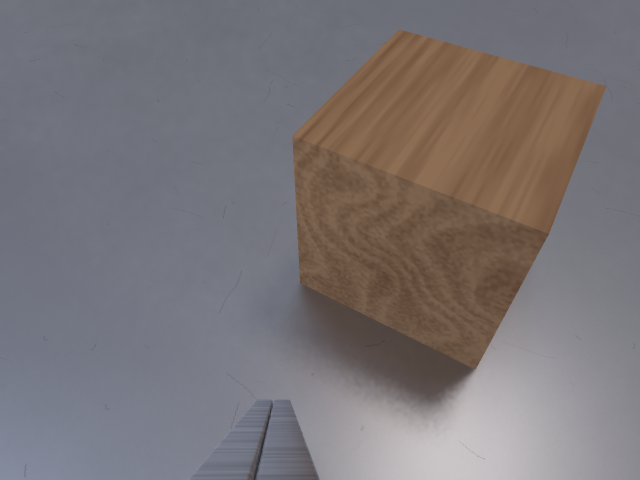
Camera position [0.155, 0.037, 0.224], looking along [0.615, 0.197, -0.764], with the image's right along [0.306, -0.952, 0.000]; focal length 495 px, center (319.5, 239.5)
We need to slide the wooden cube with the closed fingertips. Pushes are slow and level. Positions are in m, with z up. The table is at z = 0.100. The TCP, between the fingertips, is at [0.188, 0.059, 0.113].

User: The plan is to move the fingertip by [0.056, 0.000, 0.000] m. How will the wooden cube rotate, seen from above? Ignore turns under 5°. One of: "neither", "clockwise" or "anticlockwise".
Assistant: clockwise
